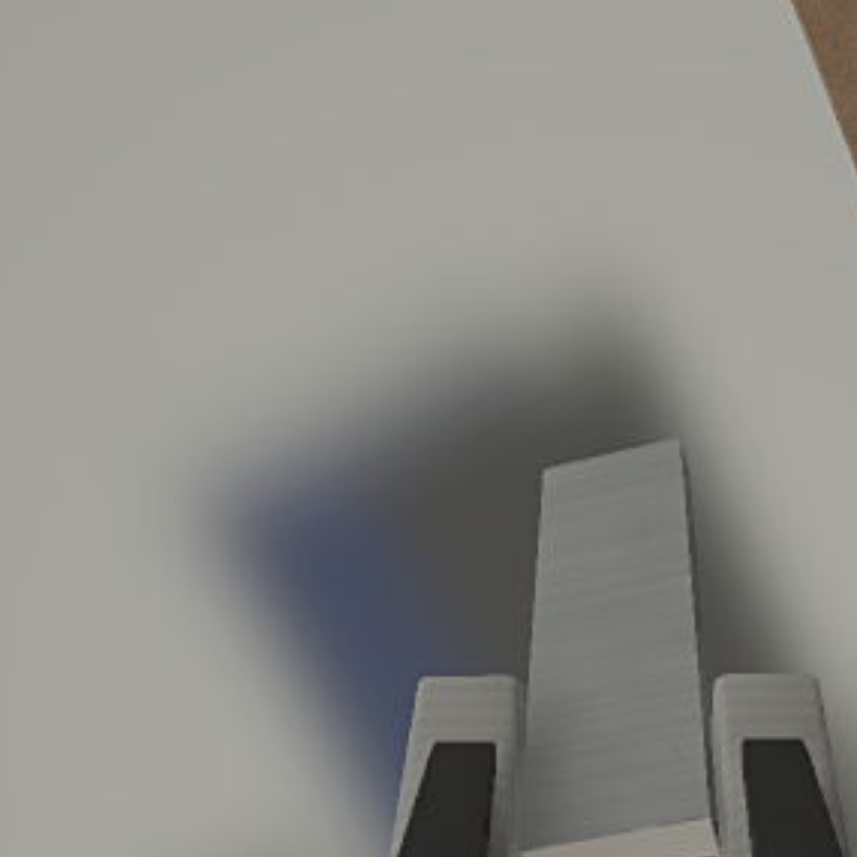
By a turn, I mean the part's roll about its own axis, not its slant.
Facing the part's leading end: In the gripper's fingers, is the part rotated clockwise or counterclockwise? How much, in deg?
15° clockwise
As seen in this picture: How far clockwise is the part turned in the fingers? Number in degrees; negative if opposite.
-15
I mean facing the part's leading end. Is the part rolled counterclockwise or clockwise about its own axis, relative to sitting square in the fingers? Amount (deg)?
15° clockwise
